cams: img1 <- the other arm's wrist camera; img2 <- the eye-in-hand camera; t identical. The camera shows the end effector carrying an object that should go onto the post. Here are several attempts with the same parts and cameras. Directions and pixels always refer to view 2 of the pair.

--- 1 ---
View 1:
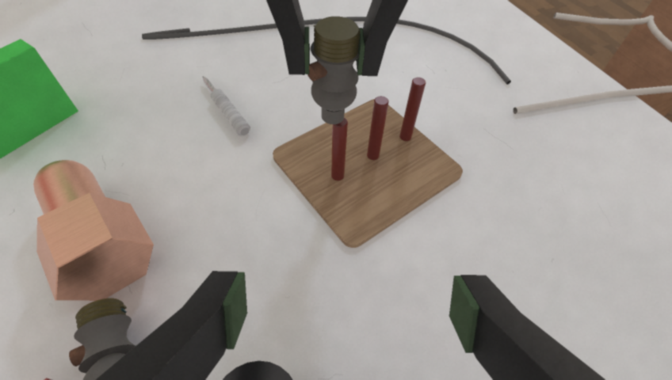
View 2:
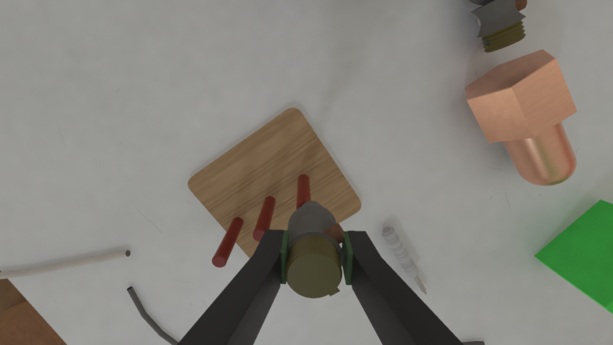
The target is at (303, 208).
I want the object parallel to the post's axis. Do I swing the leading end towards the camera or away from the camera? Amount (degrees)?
0.0°
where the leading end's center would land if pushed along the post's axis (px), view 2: (311, 208)

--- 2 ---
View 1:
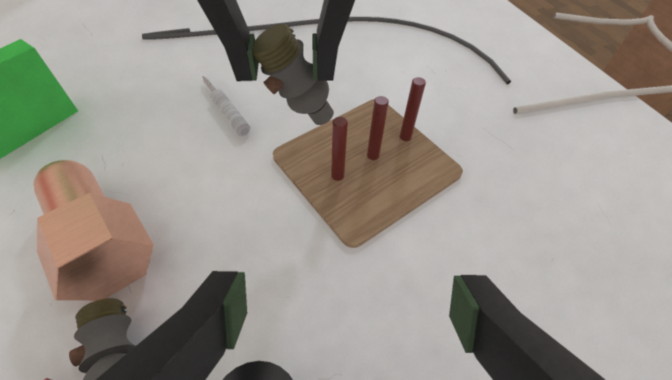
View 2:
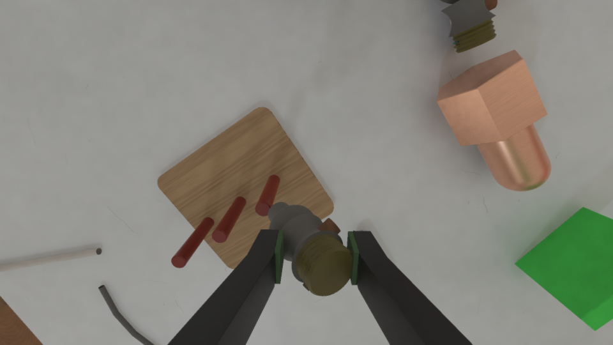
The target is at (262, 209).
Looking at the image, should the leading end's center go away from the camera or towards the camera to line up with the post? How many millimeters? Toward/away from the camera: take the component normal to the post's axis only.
2.9 mm away
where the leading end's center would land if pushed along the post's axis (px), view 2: (279, 209)

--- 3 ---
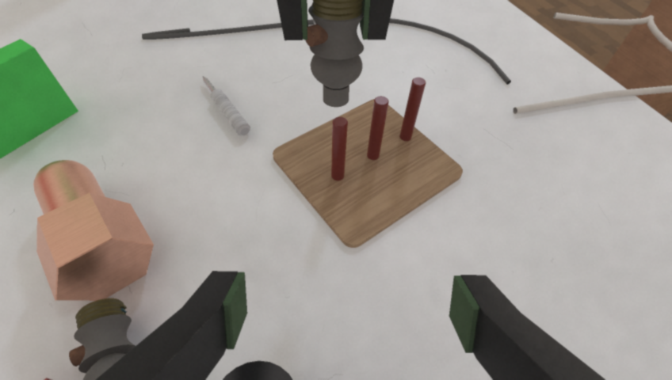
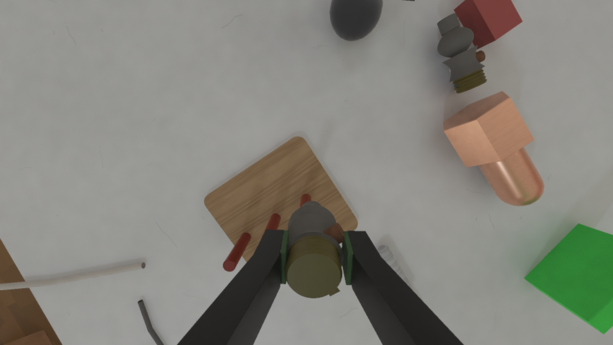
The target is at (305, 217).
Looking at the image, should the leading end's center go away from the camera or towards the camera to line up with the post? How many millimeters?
12.5 mm away
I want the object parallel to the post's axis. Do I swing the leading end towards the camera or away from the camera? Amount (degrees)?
8.9° away
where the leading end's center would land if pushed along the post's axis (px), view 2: (311, 199)

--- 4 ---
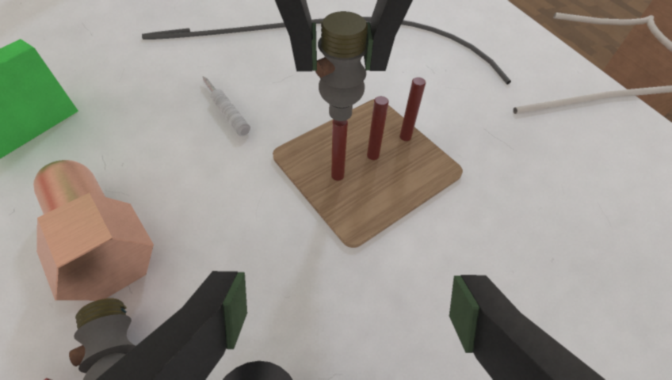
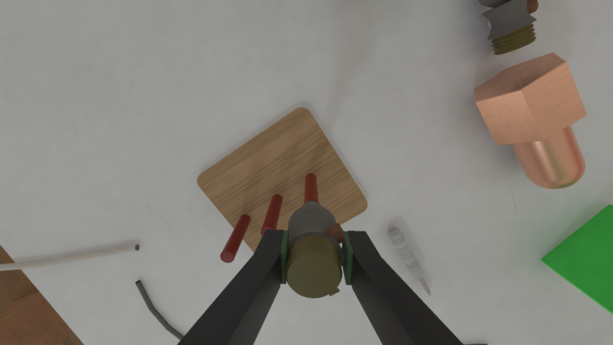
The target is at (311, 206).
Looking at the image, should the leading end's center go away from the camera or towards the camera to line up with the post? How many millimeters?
0.0 mm
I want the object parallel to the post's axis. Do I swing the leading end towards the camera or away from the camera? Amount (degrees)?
0.0°
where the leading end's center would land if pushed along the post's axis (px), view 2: (311, 206)
